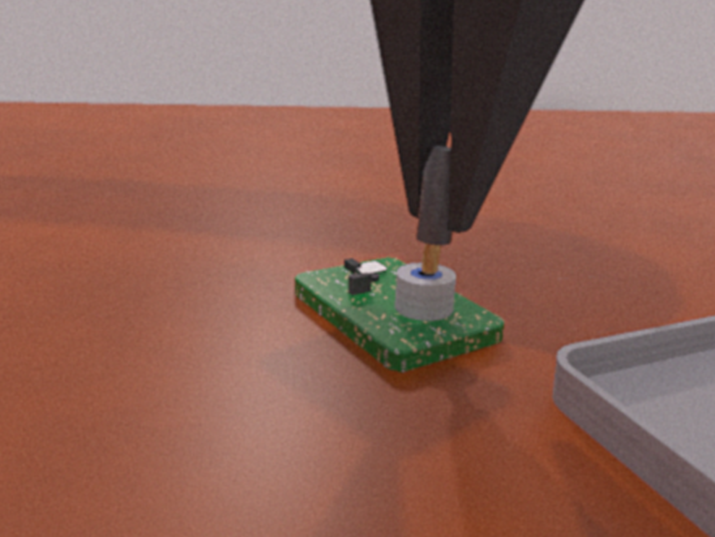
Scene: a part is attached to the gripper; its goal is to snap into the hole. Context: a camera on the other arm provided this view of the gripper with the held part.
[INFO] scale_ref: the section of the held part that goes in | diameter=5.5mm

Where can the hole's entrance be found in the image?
(426, 273)
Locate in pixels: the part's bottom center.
(429, 272)
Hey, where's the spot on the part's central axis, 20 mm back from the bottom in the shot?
(437, 212)
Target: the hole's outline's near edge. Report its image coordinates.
(426, 277)
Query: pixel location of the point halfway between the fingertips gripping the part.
(438, 224)
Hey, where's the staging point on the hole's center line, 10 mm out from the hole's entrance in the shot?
(428, 244)
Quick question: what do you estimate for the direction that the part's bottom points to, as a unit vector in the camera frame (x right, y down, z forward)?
[-0.13, 0.98, 0.17]
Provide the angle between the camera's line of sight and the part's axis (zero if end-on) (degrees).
71
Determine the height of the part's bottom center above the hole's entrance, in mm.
1.9
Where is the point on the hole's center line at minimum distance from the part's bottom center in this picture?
(426, 268)
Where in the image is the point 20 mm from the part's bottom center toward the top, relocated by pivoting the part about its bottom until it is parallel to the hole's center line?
(433, 212)
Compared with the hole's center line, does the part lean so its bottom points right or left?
left
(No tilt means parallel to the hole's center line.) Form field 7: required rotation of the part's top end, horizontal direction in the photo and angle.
Left, 3°
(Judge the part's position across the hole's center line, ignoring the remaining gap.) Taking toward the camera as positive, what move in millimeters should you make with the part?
-3.5 mm
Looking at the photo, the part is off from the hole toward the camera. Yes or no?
Yes
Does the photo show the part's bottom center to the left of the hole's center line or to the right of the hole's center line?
right
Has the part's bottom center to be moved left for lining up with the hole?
yes
